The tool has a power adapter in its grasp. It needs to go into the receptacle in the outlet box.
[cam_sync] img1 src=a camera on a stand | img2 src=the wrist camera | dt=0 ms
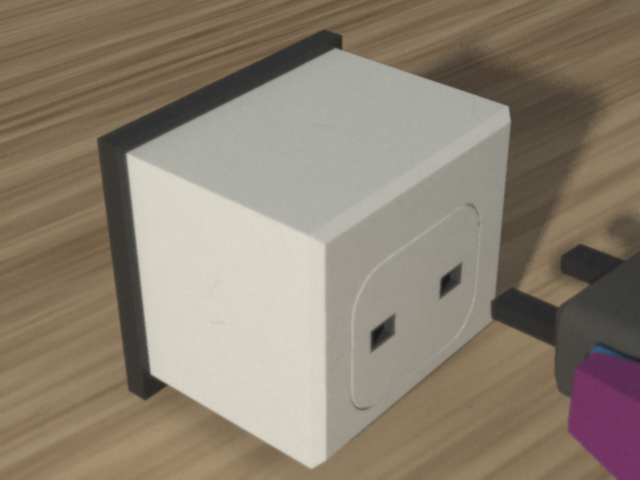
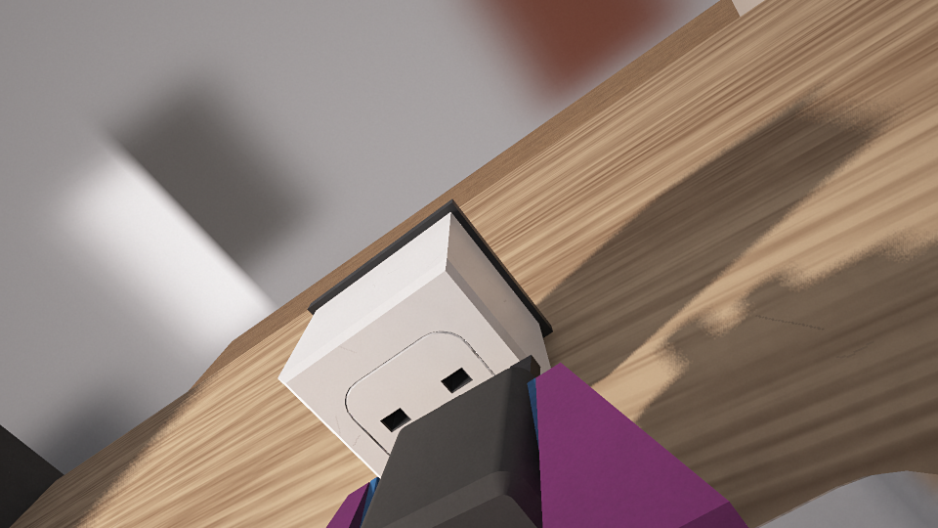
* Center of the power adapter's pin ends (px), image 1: [535, 278]
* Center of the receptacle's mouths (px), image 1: [417, 306]
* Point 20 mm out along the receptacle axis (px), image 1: [506, 347]
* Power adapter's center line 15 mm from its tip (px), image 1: [598, 305]
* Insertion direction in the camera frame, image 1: [-0.77, -0.35, 0.54]
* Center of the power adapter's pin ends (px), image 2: [489, 385]
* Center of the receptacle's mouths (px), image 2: [425, 400]
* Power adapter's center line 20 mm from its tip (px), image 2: [480, 435]
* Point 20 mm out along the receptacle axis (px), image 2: [420, 447]
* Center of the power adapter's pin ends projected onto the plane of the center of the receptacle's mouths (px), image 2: [487, 359]
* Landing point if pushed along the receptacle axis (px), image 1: [481, 256]
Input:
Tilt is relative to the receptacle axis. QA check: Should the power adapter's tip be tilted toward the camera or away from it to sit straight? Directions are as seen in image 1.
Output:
The tip should be tilted 8° toward the camera.
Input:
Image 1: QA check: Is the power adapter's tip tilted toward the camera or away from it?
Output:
The tip is tilted 8° away from the camera.
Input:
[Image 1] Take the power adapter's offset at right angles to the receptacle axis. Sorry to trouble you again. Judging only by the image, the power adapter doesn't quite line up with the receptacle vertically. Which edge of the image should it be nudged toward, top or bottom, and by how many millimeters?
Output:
Bottom, 14 mm
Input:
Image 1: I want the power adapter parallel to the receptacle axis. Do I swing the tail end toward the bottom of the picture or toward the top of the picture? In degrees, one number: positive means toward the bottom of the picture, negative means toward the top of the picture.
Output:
0
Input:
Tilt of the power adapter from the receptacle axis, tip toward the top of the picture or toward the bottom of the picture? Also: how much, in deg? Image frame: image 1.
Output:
0 degrees
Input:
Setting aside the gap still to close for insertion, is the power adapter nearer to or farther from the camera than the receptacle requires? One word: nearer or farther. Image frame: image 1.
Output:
farther
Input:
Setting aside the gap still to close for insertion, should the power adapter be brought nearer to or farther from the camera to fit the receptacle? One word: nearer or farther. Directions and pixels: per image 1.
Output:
nearer
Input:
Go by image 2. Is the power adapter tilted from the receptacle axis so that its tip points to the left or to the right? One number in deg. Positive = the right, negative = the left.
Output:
8
